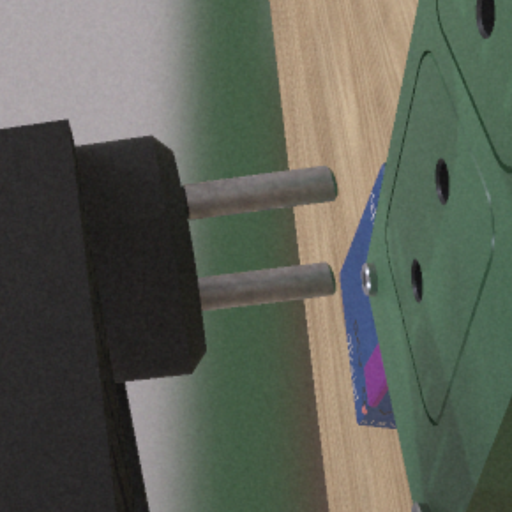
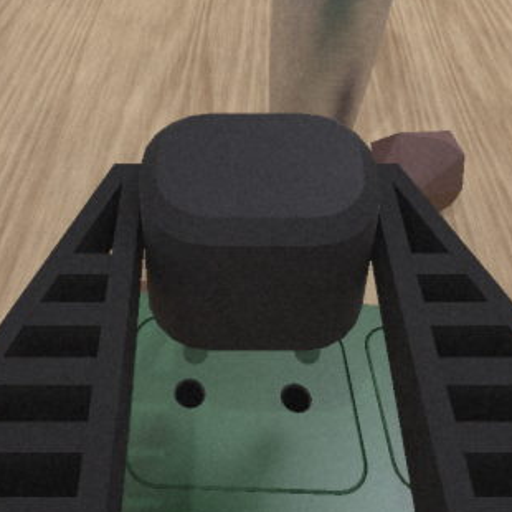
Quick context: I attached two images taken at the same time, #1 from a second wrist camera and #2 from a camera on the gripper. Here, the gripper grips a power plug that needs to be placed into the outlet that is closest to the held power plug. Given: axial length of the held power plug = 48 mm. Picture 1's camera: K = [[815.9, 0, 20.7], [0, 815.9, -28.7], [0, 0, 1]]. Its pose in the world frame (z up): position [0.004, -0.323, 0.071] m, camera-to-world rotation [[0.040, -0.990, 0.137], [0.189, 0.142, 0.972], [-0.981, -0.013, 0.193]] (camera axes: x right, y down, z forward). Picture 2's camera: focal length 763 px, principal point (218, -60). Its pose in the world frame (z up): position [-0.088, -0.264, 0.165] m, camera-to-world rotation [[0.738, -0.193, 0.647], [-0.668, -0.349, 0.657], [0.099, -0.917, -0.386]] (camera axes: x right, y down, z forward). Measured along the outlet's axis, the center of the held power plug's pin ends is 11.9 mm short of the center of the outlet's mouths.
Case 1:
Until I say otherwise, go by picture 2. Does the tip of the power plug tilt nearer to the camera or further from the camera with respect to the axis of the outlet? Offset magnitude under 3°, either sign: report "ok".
further

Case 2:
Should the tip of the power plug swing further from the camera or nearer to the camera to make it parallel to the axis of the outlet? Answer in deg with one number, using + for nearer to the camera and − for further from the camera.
+11

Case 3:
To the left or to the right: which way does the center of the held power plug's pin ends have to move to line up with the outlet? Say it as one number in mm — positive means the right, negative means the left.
-0.2

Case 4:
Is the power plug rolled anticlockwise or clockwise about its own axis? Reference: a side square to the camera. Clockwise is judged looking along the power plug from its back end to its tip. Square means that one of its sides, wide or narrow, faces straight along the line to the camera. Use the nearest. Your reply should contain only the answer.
anticlockwise

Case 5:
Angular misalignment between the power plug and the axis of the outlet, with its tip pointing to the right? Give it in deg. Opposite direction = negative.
+4

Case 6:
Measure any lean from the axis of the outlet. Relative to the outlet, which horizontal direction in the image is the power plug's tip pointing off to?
Right

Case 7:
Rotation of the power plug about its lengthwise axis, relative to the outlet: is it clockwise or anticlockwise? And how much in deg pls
1° clockwise

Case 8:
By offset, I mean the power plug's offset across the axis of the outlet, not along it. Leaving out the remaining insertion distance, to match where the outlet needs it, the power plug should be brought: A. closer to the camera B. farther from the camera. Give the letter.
B
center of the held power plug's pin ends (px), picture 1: (333, 232)
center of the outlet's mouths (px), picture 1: (428, 233)
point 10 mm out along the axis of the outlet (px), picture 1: (347, 227)
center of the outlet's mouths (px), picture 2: (243, 395)
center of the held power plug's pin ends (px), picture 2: (251, 353)
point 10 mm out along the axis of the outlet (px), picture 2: (249, 355)
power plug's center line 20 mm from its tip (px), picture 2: (254, 282)
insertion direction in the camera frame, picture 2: [-0.10, 0.92, 0.39]
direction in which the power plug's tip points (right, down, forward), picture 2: [0.00, 0.84, 0.54]
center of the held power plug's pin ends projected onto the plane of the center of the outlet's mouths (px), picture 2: (243, 400)
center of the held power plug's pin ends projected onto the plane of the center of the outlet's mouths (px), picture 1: (430, 239)

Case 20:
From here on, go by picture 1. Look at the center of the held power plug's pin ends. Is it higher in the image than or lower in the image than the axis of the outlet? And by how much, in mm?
0.8 mm lower

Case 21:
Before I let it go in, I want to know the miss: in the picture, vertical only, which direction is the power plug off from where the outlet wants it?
Down
